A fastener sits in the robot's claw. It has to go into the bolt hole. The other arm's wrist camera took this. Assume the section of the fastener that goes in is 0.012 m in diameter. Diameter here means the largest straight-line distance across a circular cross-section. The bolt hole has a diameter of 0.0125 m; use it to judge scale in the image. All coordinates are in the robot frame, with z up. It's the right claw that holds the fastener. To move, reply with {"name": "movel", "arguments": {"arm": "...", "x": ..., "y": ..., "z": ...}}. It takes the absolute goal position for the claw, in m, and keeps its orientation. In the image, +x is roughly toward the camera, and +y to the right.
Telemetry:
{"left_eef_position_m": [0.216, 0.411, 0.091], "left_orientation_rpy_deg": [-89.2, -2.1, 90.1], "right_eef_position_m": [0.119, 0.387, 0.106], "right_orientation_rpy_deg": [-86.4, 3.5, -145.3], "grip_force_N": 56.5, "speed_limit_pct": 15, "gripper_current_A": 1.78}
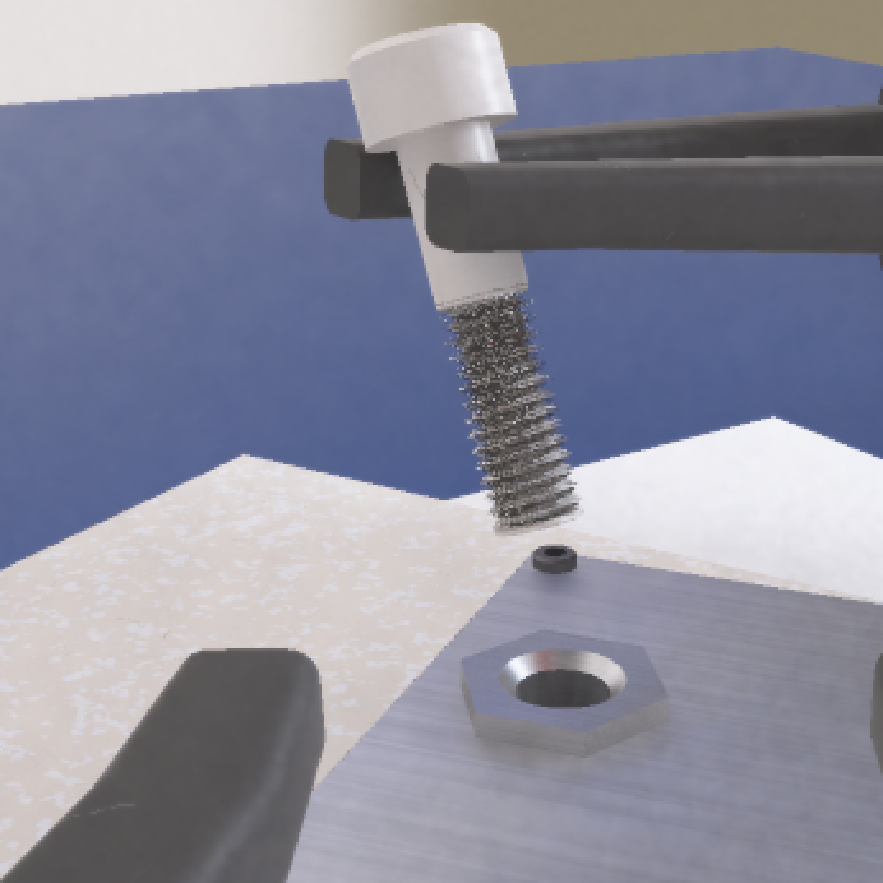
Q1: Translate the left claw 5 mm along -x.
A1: {"name": "movel", "arguments": {"arm": "left", "x": 0.211, "y": 0.411, "z": 0.091}}
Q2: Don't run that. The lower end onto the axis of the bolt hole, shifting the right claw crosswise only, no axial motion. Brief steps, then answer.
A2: Now at [0.119, 0.387, 0.106]
Move by [-0.002, 0.003, 0.000]
x: 0.119 - 0.002 = 0.117
y: 0.387 + 0.003 = 0.390
z: 0.106 + 0.000 = 0.106
So: {"name": "movel", "arguments": {"arm": "right", "x": 0.117, "y": 0.390, "z": 0.106}}
